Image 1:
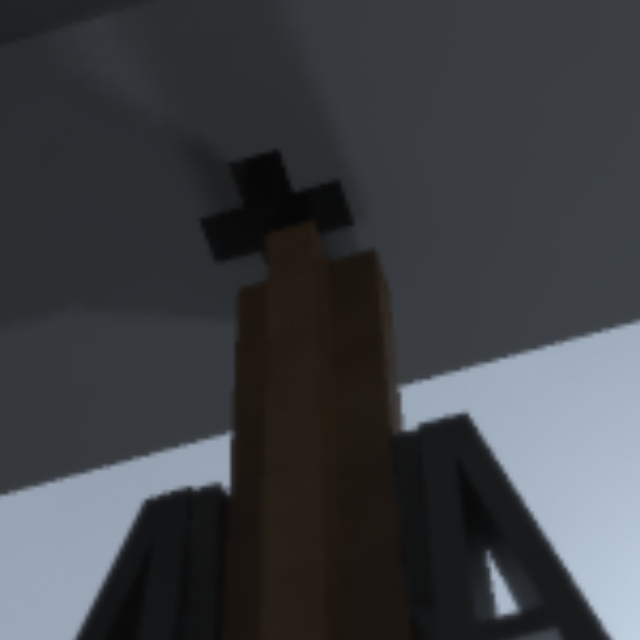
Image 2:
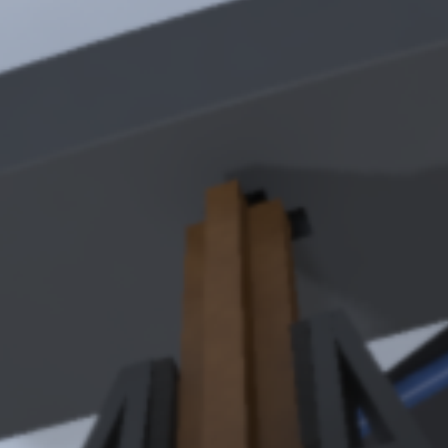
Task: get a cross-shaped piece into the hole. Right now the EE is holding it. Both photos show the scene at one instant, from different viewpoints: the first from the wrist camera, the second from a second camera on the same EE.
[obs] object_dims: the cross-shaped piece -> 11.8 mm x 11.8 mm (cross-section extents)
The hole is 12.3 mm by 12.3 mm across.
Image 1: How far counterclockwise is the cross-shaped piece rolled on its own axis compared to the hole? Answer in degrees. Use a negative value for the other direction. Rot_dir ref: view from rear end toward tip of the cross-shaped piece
1

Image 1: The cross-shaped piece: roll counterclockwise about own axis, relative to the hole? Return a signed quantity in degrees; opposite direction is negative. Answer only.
1

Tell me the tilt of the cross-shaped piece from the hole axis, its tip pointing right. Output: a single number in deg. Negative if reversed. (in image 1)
-1

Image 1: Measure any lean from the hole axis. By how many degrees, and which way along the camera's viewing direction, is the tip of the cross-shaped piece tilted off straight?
2° toward the camera

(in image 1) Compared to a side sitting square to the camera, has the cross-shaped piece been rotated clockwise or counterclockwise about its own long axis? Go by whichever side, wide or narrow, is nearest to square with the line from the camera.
Counterclockwise

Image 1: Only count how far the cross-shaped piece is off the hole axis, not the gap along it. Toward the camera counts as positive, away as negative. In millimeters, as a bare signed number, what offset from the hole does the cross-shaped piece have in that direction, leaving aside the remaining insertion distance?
-3.8

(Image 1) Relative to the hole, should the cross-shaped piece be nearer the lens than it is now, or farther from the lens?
Nearer

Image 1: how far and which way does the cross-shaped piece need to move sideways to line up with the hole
3.1 mm left

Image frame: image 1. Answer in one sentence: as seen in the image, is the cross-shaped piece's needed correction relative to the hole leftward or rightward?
Its needed correction is leftward.
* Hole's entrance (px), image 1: (277, 222)
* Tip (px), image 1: (313, 284)
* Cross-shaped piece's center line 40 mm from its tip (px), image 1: (322, 583)
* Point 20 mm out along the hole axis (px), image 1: (272, 333)
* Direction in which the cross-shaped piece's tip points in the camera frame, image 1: [-0.09, -0.55, 0.83]
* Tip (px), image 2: (237, 223)
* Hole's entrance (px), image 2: (261, 233)
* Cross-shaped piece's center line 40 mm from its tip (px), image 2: (244, 431)
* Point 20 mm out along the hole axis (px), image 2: (269, 328)
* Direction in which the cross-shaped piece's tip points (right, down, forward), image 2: [-0.09, -0.55, 0.83]
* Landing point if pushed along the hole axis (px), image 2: (237, 207)
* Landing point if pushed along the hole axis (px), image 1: (313, 264)
